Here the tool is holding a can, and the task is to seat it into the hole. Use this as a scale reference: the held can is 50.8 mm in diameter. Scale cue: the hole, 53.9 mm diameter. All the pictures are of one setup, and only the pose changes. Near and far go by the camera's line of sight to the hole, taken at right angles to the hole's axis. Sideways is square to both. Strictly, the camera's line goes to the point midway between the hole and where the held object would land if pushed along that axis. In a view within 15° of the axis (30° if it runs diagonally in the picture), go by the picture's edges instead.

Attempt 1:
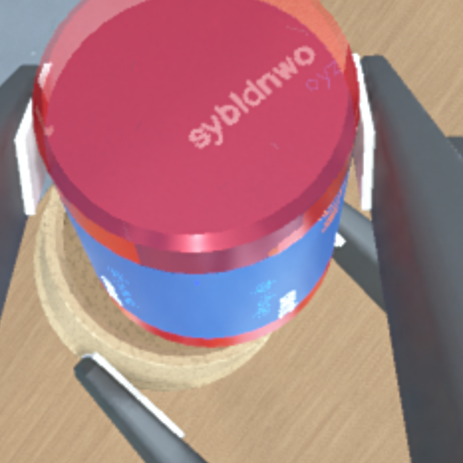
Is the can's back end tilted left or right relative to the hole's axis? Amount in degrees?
13° left

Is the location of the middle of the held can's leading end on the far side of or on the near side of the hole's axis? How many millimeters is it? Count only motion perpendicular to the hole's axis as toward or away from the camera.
5.1 mm to the near side

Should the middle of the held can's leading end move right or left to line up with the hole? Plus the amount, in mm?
5.7 mm left
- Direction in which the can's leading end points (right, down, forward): [0.09, 0.33, 0.94]

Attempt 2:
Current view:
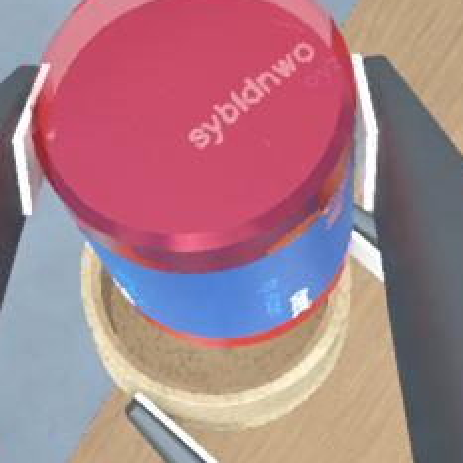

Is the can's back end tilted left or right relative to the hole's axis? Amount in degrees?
4° left

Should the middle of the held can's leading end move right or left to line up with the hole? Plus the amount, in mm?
4.0 mm left
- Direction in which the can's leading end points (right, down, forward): [0.16, 0.33, 0.93]

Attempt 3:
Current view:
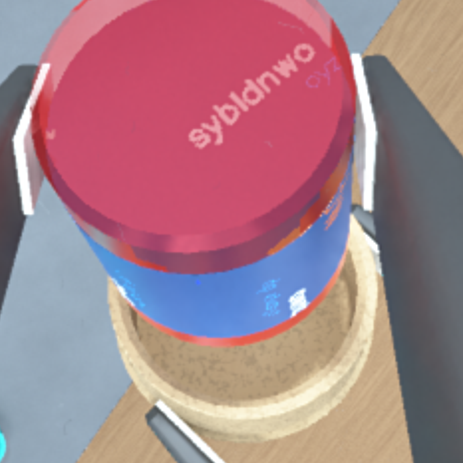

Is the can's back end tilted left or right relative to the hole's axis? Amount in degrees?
3° left

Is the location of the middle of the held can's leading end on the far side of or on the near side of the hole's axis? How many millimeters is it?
2.8 mm to the far side

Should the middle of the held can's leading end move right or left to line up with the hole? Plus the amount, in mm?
2.5 mm right
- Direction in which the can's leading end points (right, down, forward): [0.15, 0.33, 0.93]

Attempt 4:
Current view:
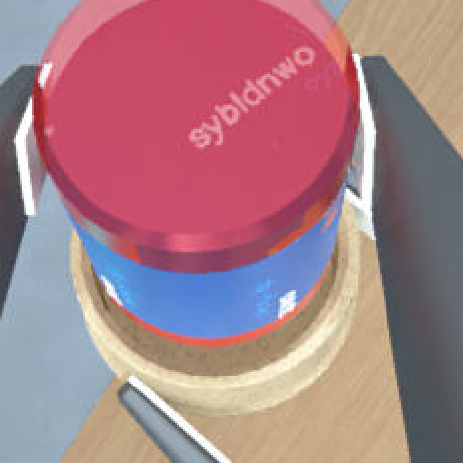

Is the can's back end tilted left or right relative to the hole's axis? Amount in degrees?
0°

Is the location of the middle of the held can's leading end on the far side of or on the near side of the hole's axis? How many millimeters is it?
0.0 mm

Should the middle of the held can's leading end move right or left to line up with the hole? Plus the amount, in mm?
0.0 mm
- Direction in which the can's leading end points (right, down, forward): [0.09, 0.33, 0.94]

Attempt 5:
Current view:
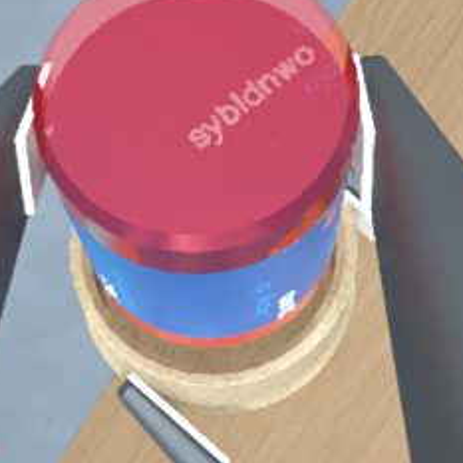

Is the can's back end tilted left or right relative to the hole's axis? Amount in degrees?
0°

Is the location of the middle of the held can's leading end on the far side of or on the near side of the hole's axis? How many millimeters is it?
0.8 mm to the near side

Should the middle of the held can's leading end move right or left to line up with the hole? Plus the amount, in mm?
0.1 mm left
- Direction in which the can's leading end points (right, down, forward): [0.08, 0.33, 0.94]

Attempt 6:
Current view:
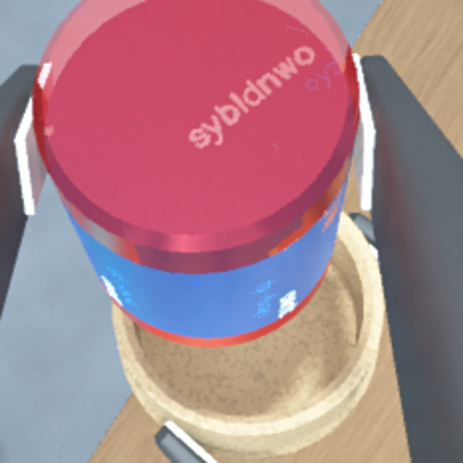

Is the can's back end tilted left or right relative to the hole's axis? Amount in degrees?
0°

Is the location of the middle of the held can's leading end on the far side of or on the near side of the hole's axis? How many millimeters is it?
6.6 mm to the far side

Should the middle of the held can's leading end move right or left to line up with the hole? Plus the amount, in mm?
6.6 mm right
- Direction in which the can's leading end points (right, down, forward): [0.09, 0.33, 0.94]

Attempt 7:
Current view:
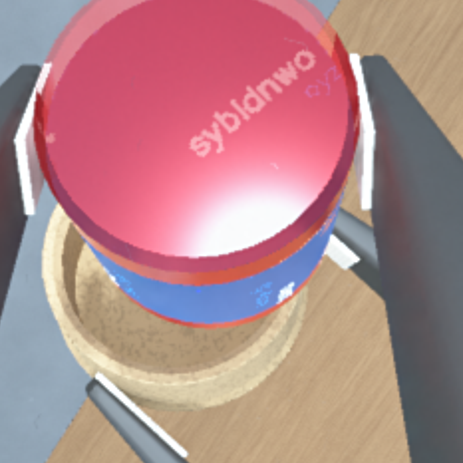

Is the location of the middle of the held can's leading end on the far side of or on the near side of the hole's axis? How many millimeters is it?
2.3 mm to the near side

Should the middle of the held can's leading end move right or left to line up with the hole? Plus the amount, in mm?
10.3 mm left
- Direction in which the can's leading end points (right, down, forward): [0.09, 0.23, 0.97]

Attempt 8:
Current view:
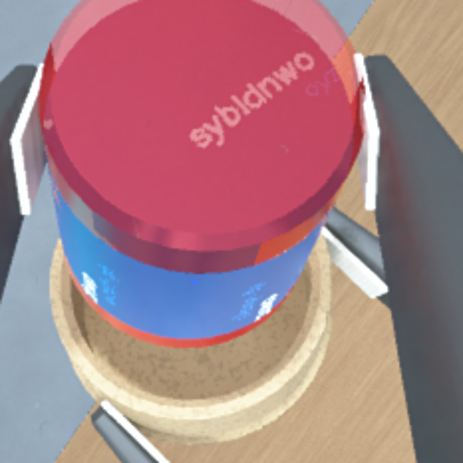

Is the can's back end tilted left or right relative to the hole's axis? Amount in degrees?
6° right

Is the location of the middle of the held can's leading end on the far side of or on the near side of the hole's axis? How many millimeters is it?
4.7 mm to the far side

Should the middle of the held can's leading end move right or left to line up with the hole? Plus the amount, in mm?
0.9 mm left
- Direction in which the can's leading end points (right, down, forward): [-0.03, 0.34, 0.94]
